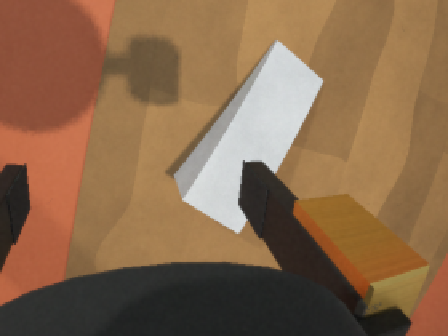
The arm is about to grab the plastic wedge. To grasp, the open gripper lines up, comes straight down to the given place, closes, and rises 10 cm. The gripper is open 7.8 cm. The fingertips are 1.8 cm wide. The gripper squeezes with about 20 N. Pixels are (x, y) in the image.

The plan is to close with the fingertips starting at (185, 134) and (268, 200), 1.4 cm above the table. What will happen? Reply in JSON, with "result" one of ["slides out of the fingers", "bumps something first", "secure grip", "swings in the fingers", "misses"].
{"result": "secure grip"}
